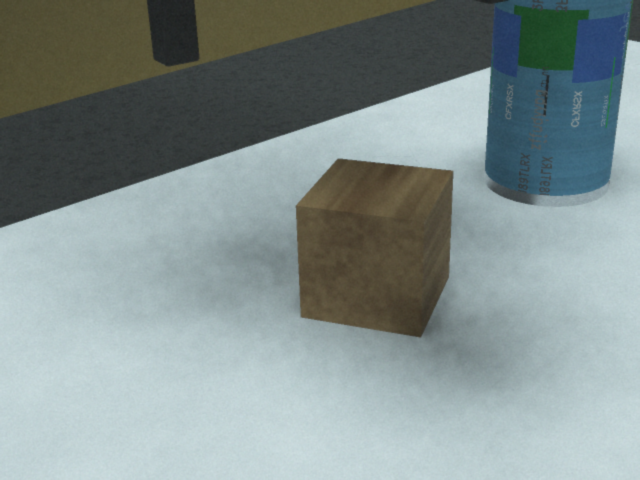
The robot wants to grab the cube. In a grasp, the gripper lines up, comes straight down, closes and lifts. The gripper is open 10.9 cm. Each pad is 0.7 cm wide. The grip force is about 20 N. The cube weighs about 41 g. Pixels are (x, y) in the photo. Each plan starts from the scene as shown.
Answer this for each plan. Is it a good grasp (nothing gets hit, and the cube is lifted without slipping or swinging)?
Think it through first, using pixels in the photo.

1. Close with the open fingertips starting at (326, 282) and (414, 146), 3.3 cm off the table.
Way in: clear.
The fingers overlap it by 0.8 cm from their tips.
Width at the pads: 4.0 cm
Once gripped, the pads press on it head-on.
Weight: about 41 g
Center of mass: (377, 243), 0.1 cm horizontally from the middle of where it's gripped
The pads can hold that.
Answer: Yes

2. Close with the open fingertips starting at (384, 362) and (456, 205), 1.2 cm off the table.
Way in: clear.
The fingers overlap it by 2.9 cm from their tips.
Width at the pads: 4.0 cm
Once gripped, the pads press on it head-on.
Weight: about 41 g
Center of mass: (377, 243), 1.8 cm horizontally from the middle of where it's gripped
The pads can hold that.
Answer: Yes

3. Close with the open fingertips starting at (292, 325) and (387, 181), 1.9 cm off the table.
Way in: clear.
The fingers overlap it by 2.2 cm from their tips.
Width at the pads: 4.0 cm
Once gripped, the pads press on it head-on.
Weight: about 41 g
Center of mass: (377, 243), 1.1 cm horizontally from the middle of where it's gripped
The pads can hold that.
Answer: Yes

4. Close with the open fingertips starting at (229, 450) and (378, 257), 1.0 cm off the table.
Way in: a finger hits the cube at (392, 175).
Answer: No

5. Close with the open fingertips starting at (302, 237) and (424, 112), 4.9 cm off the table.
Way in: clear.
Between the pads: nothing. They close 0.8 cm short of it.
Answer: No
